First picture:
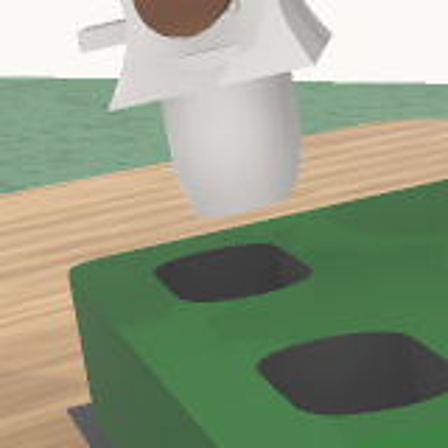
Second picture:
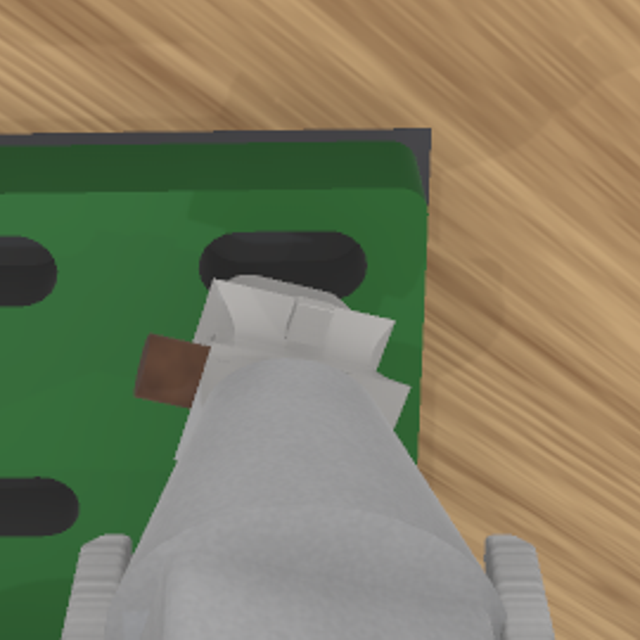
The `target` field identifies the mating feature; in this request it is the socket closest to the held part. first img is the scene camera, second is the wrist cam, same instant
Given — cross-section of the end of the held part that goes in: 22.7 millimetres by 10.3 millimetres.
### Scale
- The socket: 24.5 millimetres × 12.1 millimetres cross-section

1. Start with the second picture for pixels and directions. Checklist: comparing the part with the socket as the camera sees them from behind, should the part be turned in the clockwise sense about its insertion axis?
No
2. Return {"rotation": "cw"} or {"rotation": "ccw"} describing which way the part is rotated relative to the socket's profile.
{"rotation": "cw"}
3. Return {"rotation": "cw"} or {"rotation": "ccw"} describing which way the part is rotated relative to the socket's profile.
{"rotation": "cw"}
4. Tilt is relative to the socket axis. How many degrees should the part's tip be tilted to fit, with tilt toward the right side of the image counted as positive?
2°
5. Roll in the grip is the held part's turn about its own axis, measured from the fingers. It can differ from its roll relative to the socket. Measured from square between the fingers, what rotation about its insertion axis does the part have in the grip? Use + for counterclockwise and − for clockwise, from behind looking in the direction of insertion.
-17°
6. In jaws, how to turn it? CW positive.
-17°
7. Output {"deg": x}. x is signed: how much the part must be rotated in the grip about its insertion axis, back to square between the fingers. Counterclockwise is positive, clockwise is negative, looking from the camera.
{"deg": 17}
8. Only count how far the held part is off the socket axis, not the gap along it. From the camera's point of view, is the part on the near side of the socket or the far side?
The far side.
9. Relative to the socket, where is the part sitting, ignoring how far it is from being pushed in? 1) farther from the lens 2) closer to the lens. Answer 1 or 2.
1
